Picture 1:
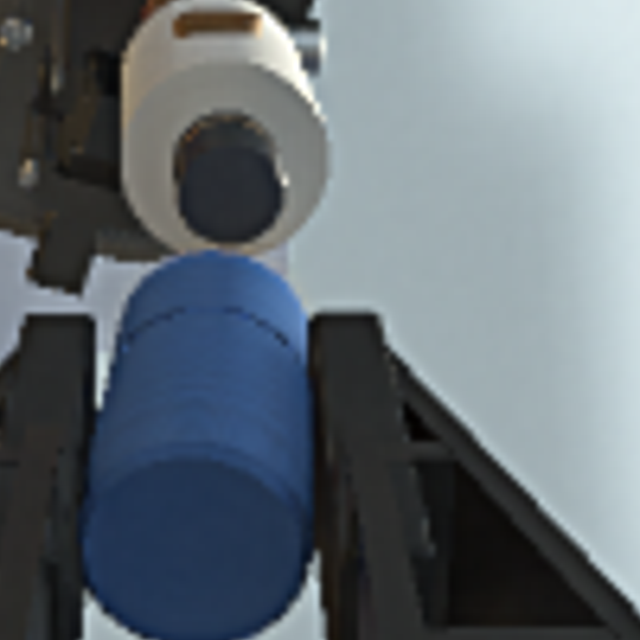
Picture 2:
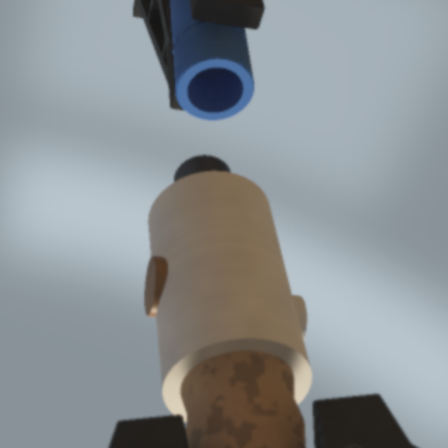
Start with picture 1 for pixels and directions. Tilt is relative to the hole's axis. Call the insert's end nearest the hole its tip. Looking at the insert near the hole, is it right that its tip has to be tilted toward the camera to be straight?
No
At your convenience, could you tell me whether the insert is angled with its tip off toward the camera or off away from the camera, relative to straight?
Toward
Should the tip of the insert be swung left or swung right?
It should be swung left.
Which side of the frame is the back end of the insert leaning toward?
Left
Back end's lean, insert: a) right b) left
b
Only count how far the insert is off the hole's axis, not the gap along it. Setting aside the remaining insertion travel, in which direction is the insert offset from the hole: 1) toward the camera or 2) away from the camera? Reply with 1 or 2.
1
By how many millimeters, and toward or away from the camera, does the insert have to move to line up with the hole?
4.4 mm away from the camera.
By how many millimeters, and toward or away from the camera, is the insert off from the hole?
4.4 mm toward the camera.
